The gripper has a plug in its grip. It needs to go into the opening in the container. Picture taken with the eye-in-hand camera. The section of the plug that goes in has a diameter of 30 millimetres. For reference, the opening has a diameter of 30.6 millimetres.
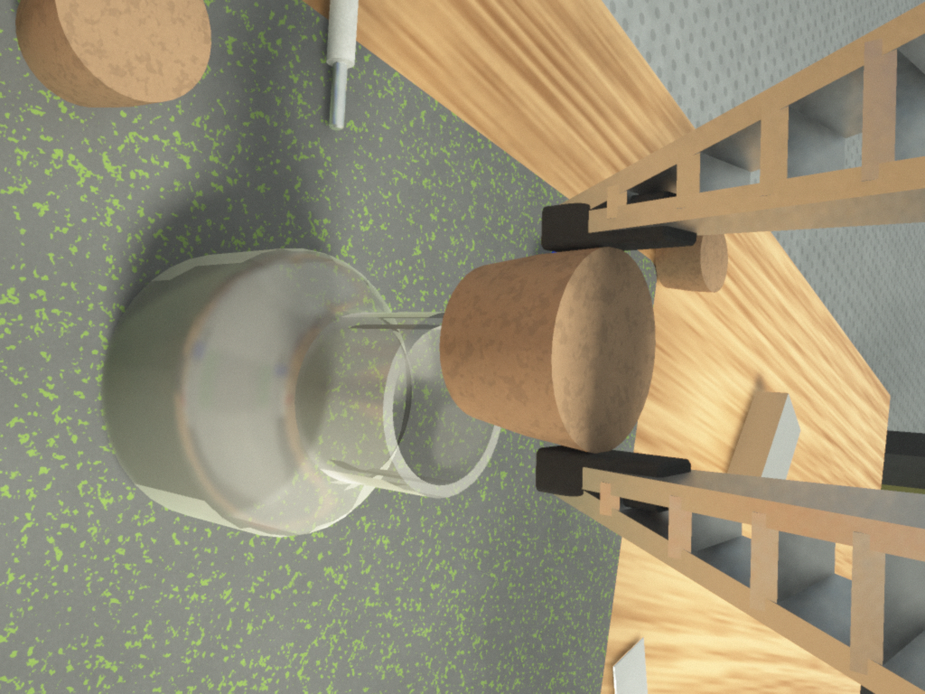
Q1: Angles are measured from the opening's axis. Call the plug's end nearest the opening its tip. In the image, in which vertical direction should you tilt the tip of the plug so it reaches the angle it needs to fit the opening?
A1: Down
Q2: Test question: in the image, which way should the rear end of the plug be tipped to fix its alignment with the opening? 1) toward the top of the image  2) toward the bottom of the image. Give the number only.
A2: 1
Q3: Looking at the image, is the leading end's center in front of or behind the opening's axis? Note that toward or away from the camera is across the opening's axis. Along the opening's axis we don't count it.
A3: In front
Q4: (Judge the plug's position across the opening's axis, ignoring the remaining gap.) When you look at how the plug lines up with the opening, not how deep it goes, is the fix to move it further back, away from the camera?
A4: Yes
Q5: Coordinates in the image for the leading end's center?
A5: (490, 342)
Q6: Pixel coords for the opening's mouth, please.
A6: (448, 404)
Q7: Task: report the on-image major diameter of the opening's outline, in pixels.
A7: 160 px
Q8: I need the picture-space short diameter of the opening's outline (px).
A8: 103 px
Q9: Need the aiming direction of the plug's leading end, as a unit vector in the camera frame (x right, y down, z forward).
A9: [-0.77, -0.06, 0.63]
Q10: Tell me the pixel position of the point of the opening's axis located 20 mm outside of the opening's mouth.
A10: (535, 412)
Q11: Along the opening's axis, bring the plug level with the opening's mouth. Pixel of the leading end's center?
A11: (423, 340)
